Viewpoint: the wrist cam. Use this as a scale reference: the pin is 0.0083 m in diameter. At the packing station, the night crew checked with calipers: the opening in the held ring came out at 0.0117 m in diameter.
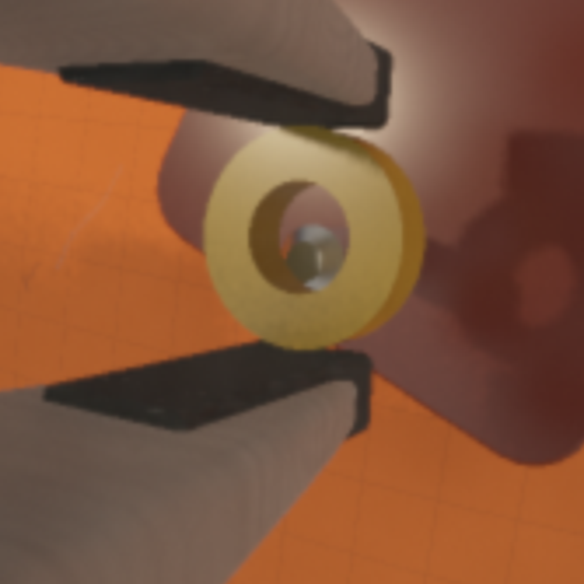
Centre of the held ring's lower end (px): (326, 237)
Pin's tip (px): (303, 261)
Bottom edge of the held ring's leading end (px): (331, 341)
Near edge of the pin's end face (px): (322, 261)
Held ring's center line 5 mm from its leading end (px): (305, 237)
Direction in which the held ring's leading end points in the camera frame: [0.35, -0.02, 0.94]
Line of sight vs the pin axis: 28°
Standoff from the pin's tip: 1.4 mm
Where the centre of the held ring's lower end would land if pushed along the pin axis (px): (332, 237)
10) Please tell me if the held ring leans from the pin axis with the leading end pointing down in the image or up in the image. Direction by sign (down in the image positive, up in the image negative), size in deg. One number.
0
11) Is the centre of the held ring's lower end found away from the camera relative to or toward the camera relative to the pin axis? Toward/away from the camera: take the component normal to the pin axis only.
Toward
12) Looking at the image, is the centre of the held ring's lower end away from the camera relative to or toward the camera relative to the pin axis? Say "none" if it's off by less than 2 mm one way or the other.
Toward
